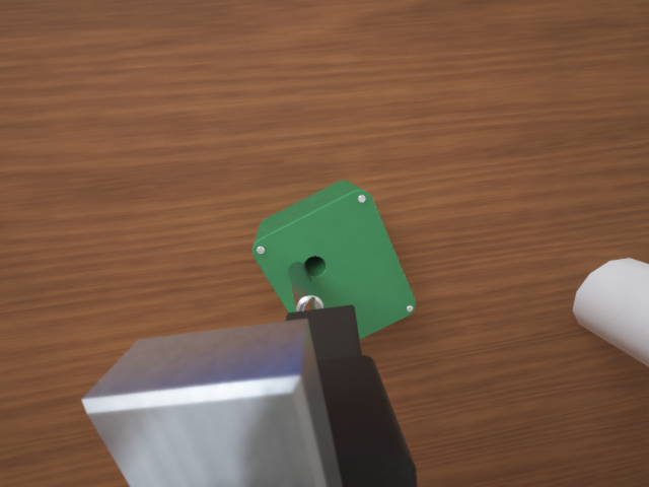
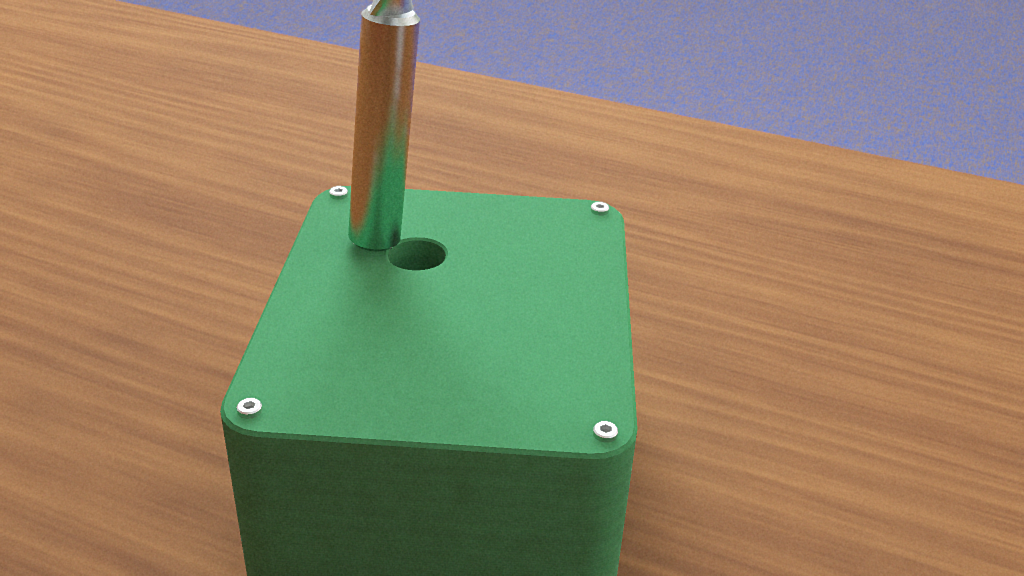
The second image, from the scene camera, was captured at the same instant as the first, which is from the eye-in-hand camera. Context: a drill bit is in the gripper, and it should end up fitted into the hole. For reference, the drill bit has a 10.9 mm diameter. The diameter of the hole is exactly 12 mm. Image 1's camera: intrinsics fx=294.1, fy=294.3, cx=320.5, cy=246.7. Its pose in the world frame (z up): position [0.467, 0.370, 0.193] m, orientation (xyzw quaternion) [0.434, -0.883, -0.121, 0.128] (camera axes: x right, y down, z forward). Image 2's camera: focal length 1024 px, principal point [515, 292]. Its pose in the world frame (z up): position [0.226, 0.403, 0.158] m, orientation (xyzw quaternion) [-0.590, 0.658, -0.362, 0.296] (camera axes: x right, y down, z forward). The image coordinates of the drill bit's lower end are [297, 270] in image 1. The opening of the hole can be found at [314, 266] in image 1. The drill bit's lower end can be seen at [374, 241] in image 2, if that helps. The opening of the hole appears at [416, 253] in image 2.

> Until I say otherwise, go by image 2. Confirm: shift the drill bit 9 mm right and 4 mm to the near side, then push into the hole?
No. Swing the drill bit's back end 6° left and 3° to the near side, pivoting on its leading end. Then make that move, and push it straight in.
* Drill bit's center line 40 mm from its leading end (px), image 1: [307, 300]
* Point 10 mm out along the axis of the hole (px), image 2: [416, 211]
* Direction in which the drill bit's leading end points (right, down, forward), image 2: [-0.14, 0.85, 0.51]
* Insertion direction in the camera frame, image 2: [-0.04, 0.83, 0.56]
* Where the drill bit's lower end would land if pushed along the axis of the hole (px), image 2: [374, 243]
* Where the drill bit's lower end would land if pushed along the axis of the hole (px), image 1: [297, 270]

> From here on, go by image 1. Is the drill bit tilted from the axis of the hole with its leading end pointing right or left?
Left

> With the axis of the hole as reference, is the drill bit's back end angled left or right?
Right
